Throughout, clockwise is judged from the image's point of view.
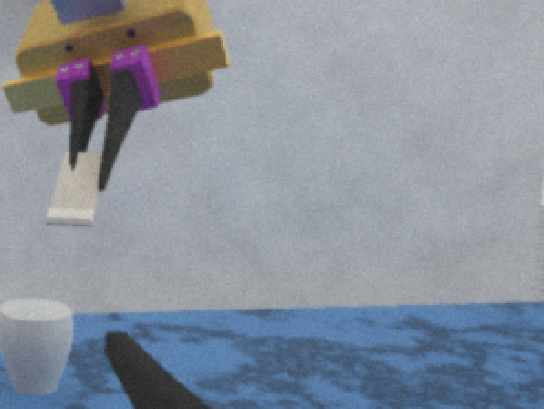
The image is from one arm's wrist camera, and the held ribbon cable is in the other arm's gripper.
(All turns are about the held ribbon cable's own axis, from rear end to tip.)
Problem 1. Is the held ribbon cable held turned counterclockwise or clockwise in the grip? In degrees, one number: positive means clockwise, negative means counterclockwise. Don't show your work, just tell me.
14.9

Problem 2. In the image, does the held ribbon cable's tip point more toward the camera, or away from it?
Toward

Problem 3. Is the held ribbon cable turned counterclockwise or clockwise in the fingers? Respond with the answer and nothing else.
Clockwise
